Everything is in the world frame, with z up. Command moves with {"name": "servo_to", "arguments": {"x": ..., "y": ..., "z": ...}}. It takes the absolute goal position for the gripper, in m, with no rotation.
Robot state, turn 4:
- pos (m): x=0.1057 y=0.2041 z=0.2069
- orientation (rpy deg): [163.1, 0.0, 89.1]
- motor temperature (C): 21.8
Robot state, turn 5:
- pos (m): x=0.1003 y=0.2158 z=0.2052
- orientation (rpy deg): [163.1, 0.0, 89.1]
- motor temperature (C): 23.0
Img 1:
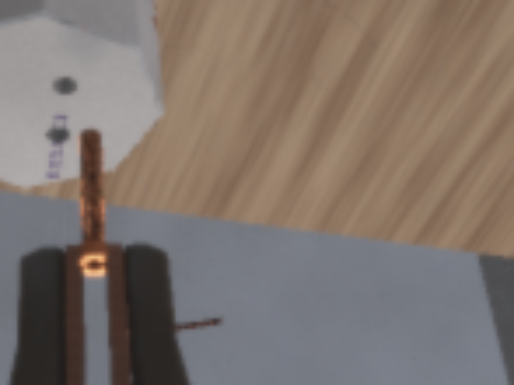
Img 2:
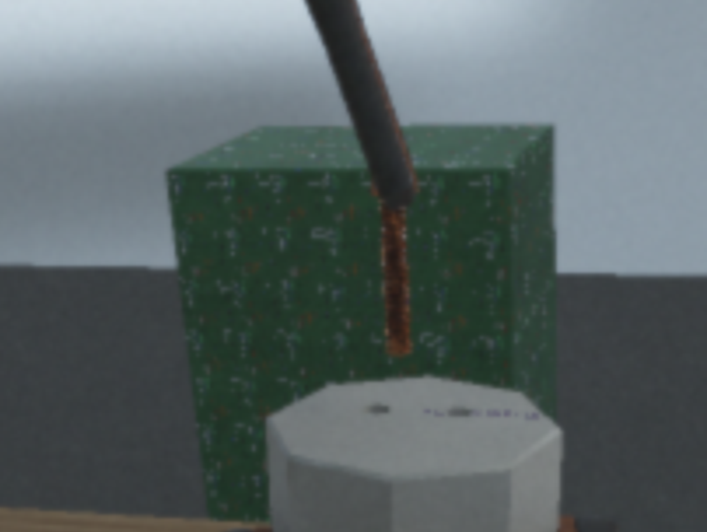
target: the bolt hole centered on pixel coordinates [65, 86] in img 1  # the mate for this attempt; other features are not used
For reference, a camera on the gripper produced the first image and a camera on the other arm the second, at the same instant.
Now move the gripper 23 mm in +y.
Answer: {"name": "servo_to", "arguments": {"x": 0.1003, "y": 0.2388, "z": 0.2052}}

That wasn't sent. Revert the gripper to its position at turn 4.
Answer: {"name": "servo_to", "arguments": {"x": 0.1057, "y": 0.2041, "z": 0.2069}}
